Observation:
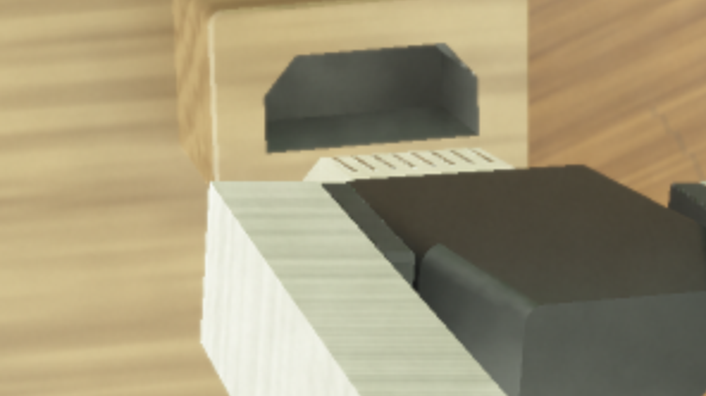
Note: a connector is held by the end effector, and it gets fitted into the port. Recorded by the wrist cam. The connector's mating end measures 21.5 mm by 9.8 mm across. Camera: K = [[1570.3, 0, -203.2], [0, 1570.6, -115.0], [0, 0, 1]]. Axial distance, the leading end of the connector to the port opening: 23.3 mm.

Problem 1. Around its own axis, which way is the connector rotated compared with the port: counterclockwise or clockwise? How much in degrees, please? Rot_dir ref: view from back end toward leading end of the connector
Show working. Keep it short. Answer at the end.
Across its leading end, its midline runs from (391, 256) to (398, 151)
Matched to the port, that would run from (396, 256) to (394, 152)
So it's rolled about 5° clockwise
So: clockwise, 5°
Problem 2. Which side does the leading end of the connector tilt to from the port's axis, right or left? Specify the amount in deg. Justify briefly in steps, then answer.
Leading end at (395, 204)
20 mm back along its center line: (538, 300)
If it were straight, that would be at (494, 306)
The difference has a component of 45.4 px right
At about 13.12 px/mm, that's 45.4 / 13.12 = 3.5 mm
Its back end leans asin(3.5 / 20) = 10° that way, so its leading end points left
So: left, 10°
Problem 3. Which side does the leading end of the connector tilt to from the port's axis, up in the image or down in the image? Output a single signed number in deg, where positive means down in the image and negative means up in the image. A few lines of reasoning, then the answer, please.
Leading end at (395, 204)
20 mm back along its center line: (538, 300)
If it were straight, that would be at (494, 306)
The difference has a component of 4.5 px up in the image
At about 12.3 px/mm, that's 4.5 / 12.3 = 0.4 mm
Its back end leans asin(0.4 / 20) = 1° that way, so its leading end points down in the image
So: +1
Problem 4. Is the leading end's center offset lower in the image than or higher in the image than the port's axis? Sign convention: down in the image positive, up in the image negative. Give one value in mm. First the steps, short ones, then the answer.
Leading end at (395, 204), port at (371, 97)
Gap along the axis ≈ 23.3 mm
Pushed straight in, it lands at (309, 116)
Its miss has a component of 19.5 px down in the image
Scale that way ≈ 9.3 px/mm
Offset = 19.5 / 9.3 = 2.1 mm
So: +2.1
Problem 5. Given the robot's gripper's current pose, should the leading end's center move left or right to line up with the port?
right
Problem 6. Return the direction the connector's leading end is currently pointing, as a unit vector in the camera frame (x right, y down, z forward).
[-0.18, -0.17, 0.97]
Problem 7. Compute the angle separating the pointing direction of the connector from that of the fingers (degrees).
10°
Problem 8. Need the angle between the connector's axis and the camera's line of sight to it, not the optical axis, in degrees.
37°
